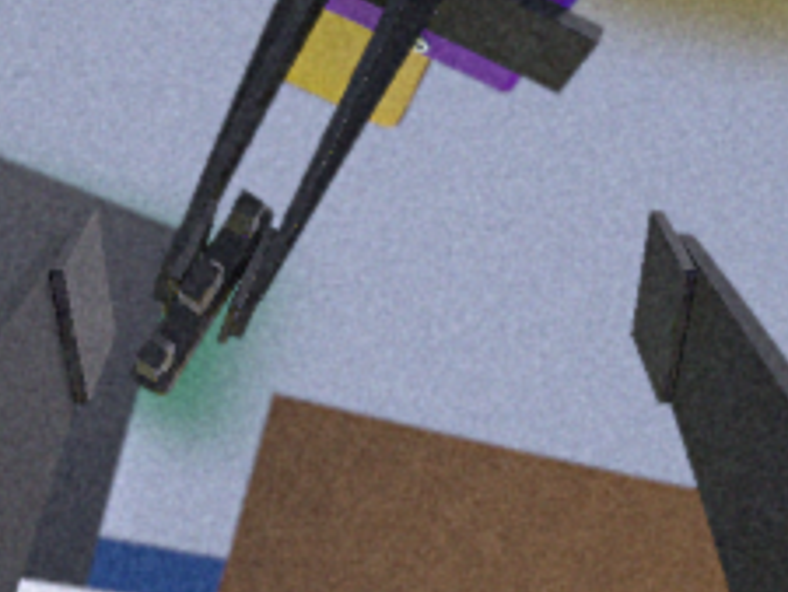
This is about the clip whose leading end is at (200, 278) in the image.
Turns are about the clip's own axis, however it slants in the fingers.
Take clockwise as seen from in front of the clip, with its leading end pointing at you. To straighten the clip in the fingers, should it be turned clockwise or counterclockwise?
Counterclockwise
